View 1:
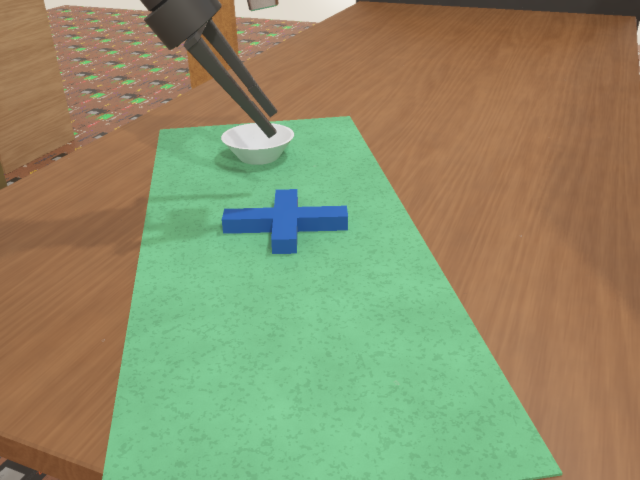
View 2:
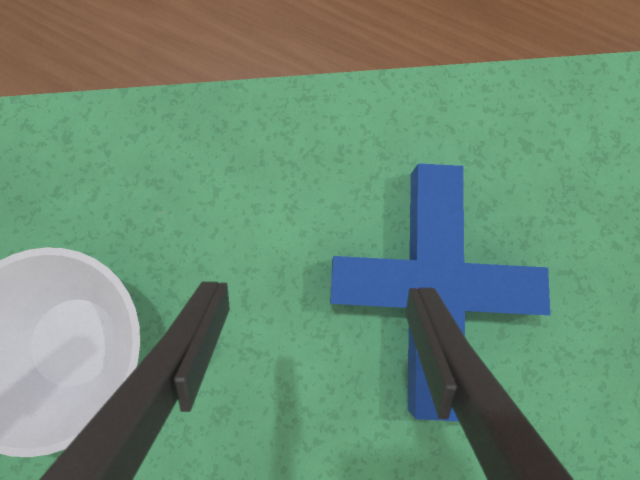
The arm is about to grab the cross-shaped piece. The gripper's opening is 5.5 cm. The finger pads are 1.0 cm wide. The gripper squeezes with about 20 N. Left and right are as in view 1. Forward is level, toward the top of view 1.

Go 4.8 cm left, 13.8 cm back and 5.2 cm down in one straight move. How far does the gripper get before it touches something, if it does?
All the way
